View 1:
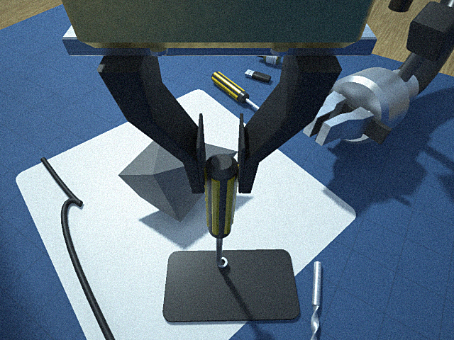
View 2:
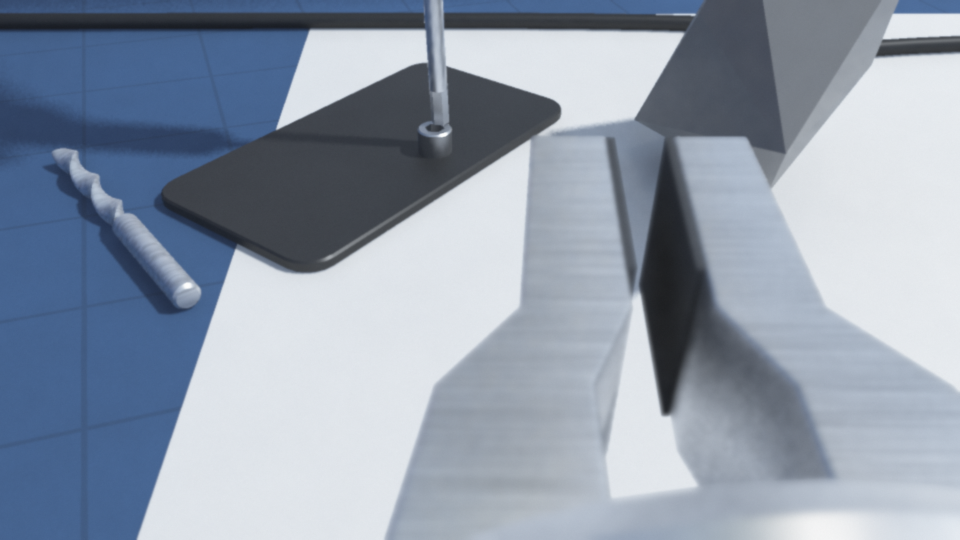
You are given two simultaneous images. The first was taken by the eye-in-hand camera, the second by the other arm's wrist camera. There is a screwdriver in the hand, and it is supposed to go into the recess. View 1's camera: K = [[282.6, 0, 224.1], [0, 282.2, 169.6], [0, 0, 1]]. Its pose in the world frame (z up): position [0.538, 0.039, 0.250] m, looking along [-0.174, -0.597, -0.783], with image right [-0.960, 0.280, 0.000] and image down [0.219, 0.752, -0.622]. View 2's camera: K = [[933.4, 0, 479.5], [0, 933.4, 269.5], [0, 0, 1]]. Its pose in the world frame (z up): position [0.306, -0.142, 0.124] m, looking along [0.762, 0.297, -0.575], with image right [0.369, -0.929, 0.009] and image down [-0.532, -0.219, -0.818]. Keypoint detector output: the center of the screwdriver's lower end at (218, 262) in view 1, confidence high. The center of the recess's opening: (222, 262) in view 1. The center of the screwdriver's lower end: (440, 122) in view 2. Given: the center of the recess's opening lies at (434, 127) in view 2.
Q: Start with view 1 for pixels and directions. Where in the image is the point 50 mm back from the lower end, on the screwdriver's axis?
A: (219, 239)

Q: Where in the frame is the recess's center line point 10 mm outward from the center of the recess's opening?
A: (222, 257)

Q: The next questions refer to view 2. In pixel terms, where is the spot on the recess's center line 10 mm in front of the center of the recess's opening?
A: (433, 93)

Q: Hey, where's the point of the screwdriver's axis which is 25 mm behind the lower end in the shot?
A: (435, 34)

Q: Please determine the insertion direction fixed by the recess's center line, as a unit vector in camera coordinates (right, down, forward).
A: [-0.01, 0.82, 0.58]

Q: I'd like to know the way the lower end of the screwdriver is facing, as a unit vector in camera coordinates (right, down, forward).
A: [0.03, 0.82, 0.58]

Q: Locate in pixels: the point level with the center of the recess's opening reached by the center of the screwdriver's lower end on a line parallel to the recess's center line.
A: (440, 123)

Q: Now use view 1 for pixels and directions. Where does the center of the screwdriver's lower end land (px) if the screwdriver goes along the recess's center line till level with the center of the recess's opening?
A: (218, 262)

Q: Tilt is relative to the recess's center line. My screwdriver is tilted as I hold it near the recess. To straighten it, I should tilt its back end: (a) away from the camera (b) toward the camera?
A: a

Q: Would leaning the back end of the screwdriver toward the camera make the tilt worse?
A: Yes

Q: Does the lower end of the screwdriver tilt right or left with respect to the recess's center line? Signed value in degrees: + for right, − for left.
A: -1

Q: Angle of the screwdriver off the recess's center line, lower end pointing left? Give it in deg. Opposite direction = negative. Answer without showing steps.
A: 1

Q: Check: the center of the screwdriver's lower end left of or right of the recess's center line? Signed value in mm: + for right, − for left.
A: -3.1

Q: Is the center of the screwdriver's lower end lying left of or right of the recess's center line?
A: left

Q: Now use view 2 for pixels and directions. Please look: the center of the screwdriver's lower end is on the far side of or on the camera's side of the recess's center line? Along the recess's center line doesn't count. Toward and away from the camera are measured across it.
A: far side

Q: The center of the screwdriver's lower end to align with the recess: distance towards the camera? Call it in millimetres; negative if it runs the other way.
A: 2.7

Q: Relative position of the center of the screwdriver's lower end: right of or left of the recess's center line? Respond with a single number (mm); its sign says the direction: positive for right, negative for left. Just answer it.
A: 1.6

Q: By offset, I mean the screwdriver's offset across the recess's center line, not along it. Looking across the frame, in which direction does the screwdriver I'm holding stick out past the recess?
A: To the right.
